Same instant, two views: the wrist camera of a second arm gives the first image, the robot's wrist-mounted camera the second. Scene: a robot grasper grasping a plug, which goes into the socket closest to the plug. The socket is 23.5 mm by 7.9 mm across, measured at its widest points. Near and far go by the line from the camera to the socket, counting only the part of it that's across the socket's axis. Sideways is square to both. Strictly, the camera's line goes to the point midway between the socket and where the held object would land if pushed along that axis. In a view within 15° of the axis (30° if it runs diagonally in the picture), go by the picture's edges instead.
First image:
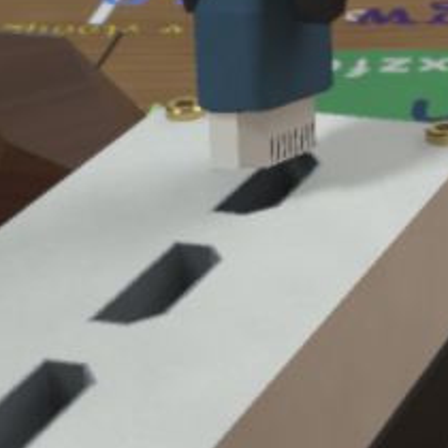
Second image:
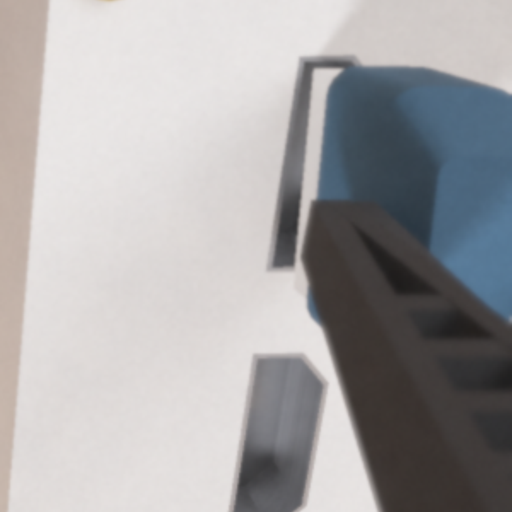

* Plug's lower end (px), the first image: (270, 156)
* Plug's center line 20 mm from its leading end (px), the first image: (264, 21)
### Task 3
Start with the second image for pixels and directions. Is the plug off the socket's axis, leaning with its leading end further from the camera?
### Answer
Yes
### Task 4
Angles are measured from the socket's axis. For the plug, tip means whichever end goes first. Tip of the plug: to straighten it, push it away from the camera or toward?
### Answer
Toward
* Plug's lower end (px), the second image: (339, 180)
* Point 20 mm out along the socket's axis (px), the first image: (264, 54)
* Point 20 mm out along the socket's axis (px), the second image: (417, 253)
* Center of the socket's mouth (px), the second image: (325, 166)
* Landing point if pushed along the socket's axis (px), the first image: (272, 181)
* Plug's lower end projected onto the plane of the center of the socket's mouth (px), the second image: (323, 165)
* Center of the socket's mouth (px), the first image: (272, 181)
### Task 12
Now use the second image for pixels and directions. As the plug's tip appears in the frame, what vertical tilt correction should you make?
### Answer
Tip tilted up
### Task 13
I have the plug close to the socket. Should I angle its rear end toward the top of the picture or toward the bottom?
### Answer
Bottom
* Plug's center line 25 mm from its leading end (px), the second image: (453, 243)
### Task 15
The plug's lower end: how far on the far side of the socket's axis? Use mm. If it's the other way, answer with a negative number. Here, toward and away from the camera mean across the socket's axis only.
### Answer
-0.2
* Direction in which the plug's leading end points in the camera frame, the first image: [0.01, 0.99, 0.12]
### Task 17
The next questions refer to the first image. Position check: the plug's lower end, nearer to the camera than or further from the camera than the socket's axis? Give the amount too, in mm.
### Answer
Further, 0.2 mm
